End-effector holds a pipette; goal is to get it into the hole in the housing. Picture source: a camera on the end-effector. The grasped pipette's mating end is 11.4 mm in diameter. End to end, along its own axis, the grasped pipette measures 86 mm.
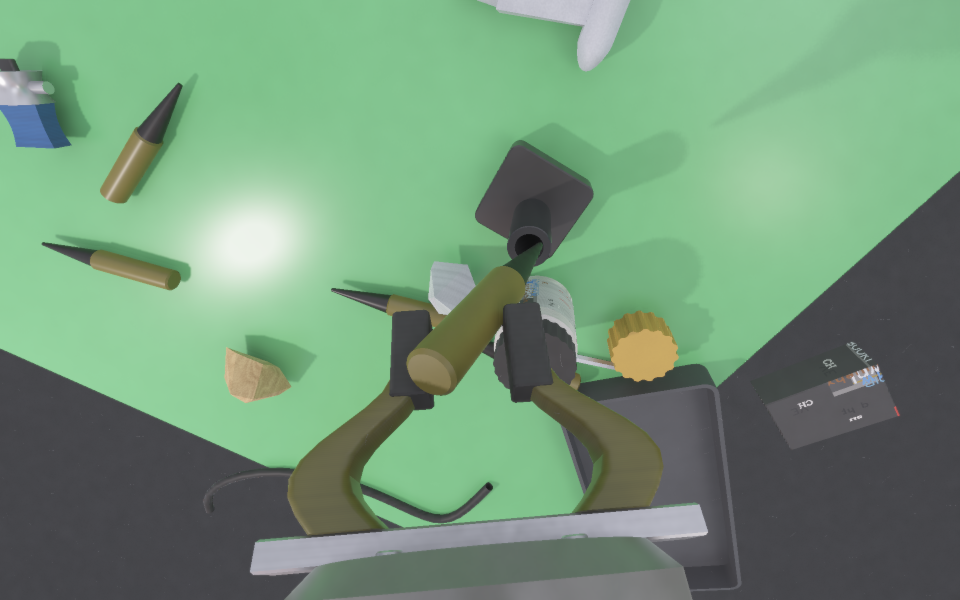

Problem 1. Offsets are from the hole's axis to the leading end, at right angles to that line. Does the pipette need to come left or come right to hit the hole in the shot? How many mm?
Left, 4 mm

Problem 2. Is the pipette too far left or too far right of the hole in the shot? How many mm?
Right, 4 mm

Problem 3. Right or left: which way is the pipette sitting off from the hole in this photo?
right

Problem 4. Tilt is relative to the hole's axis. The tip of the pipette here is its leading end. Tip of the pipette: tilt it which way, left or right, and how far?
16° to the left

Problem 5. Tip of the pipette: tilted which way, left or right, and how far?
16° to the right

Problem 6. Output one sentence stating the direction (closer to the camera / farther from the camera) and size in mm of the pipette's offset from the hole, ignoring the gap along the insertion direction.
The pipette is 6 mm closer to the camera.

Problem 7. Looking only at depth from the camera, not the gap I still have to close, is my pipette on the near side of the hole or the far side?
It's on the near side.

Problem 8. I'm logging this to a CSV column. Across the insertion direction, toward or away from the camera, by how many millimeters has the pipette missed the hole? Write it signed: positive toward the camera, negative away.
6
